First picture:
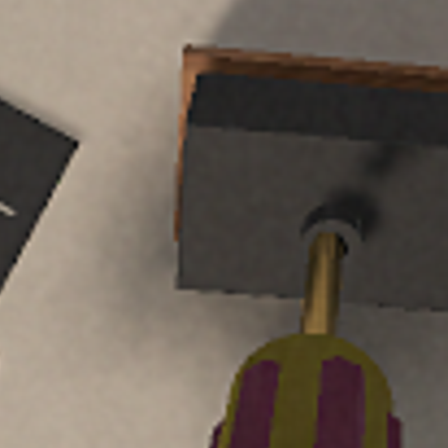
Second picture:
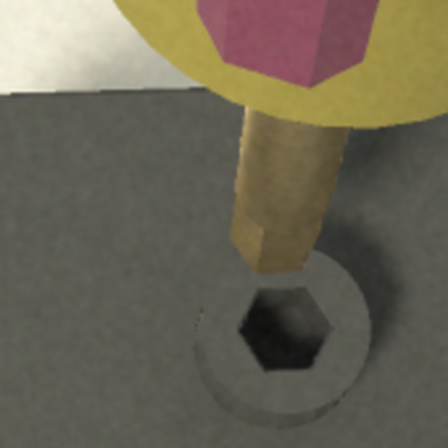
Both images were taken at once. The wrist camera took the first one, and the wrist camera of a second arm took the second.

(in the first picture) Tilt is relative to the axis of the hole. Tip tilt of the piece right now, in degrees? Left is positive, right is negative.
-2°
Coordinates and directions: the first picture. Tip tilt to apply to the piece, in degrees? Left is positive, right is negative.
+2°
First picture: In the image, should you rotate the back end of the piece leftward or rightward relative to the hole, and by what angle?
Rightward, 2°
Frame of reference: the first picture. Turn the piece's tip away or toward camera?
toward
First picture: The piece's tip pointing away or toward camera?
away
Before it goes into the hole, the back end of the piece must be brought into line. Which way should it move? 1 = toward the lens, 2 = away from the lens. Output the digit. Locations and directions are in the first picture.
2
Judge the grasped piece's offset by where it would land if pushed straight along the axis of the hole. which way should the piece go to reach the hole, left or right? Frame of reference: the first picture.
right
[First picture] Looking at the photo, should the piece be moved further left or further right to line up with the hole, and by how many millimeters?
Further right, 0.7 mm
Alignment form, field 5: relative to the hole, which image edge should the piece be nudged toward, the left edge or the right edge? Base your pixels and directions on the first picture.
Right edge
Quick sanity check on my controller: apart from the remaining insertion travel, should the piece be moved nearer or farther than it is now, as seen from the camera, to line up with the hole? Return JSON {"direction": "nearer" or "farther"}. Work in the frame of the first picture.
{"direction": "farther"}
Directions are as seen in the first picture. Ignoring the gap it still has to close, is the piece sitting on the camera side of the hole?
Yes
